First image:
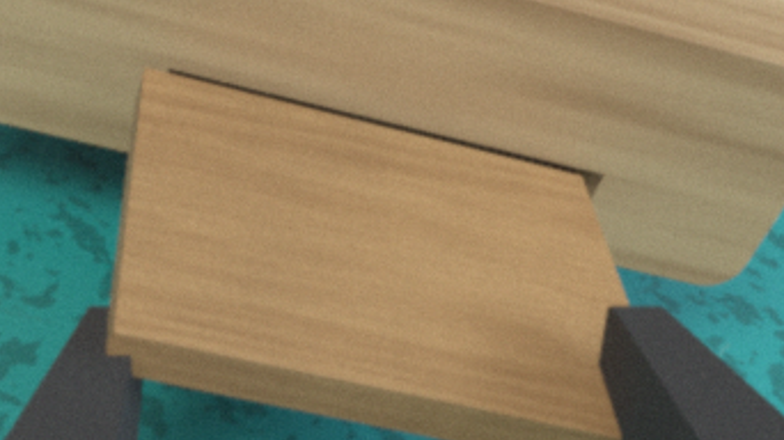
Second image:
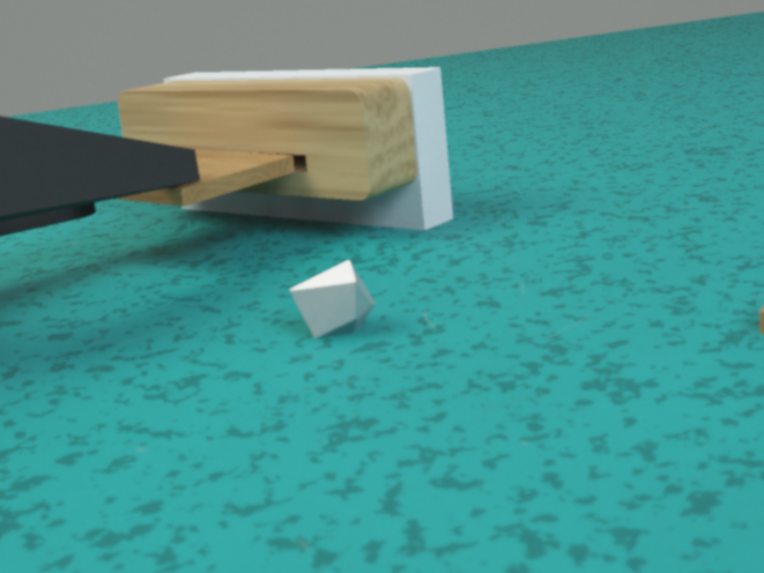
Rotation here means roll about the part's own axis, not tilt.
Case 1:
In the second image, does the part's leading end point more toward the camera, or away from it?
away
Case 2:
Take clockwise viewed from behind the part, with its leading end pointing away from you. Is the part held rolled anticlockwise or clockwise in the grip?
clockwise
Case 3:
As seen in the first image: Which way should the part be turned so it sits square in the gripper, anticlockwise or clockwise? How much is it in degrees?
16° anticlockwise
